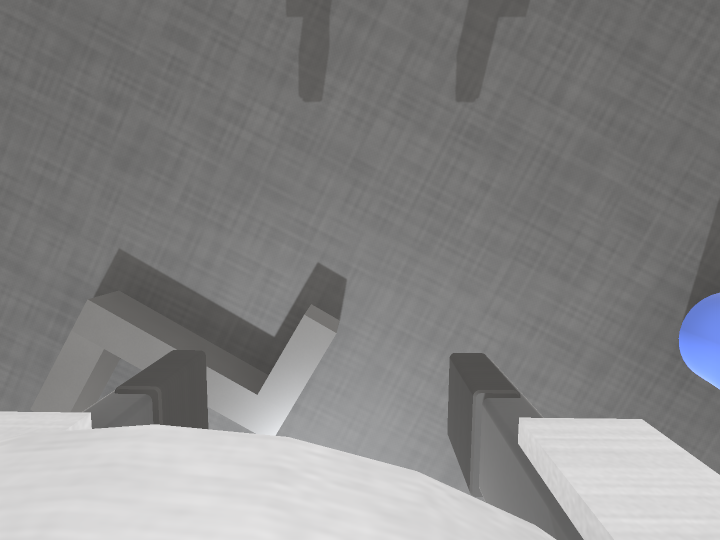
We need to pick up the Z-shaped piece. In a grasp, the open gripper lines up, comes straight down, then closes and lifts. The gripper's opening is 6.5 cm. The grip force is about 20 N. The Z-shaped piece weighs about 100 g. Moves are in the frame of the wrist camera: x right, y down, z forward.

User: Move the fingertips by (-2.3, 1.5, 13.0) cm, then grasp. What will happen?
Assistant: A finger hits the Z-shaped piece on the way in.

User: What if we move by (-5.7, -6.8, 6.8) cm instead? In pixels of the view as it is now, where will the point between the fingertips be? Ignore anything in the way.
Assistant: (205, 189)

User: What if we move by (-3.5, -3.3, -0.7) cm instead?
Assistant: (186, 271)
